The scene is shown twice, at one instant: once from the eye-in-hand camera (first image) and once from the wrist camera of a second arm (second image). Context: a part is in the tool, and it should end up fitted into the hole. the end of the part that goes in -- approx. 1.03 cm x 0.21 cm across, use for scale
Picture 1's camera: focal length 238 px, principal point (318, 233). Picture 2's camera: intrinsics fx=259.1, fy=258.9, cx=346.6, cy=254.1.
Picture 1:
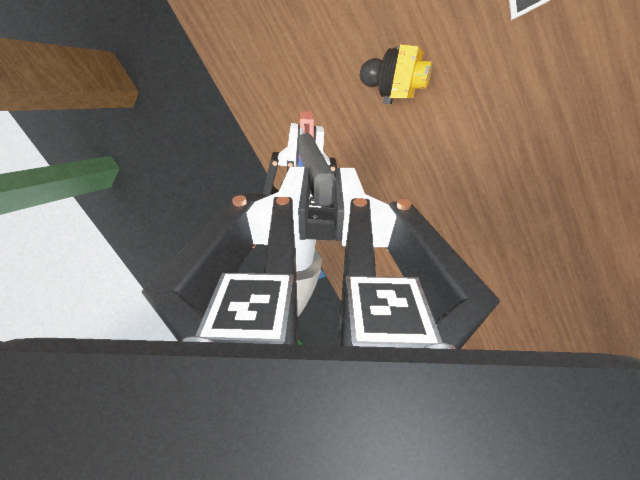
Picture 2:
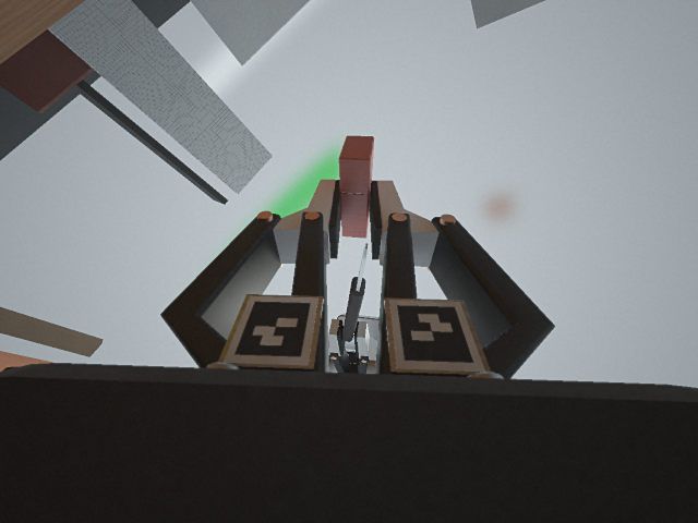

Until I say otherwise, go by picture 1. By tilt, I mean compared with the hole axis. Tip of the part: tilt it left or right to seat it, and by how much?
Right by 6°
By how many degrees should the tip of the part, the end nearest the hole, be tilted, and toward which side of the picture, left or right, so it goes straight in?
6° to the right
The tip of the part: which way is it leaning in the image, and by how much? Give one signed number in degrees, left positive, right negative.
6°
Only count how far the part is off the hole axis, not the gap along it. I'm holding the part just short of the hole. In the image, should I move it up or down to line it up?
down
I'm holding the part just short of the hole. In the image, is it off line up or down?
up
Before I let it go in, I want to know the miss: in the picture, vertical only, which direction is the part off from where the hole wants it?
Up
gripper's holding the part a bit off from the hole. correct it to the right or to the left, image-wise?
to the right
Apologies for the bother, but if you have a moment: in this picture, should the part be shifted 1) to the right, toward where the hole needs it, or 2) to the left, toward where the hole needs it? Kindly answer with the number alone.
1
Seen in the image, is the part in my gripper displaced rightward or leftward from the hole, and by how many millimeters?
Leftward, 5 mm
